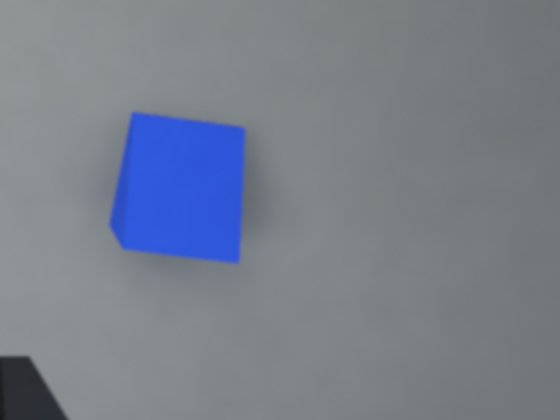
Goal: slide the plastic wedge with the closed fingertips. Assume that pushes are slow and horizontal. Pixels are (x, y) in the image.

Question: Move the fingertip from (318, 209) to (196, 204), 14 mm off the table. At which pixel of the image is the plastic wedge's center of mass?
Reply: (177, 198)

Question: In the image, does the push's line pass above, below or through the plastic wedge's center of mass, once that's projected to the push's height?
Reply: Through it

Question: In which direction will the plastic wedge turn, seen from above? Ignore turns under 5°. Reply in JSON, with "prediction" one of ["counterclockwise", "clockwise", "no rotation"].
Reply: {"prediction": "no rotation"}
